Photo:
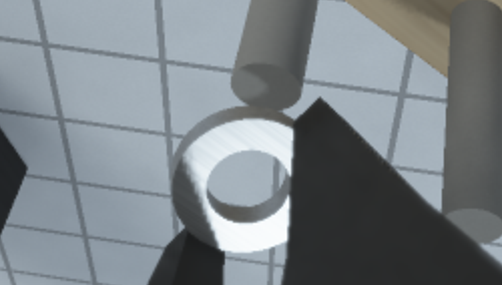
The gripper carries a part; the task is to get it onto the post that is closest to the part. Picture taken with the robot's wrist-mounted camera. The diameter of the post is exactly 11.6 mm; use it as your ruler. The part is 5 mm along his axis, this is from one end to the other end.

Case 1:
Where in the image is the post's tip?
(265, 87)

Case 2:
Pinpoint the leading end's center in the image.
(245, 171)

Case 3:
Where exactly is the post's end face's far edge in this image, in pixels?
(261, 109)

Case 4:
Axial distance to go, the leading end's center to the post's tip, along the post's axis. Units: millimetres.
14 mm

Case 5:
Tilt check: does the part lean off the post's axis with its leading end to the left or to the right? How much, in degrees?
Left, 12°

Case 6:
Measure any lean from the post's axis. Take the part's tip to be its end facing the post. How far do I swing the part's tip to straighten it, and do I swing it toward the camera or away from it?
27°, toward the camera

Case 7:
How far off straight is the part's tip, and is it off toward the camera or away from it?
27°, away from the camera

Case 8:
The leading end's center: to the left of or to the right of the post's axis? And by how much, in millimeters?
0 mm

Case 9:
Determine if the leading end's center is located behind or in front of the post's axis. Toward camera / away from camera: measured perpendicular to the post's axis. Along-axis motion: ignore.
Behind

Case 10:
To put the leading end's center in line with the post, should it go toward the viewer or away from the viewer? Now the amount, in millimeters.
Toward, 4 mm

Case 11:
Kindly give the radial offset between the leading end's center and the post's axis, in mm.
4 mm
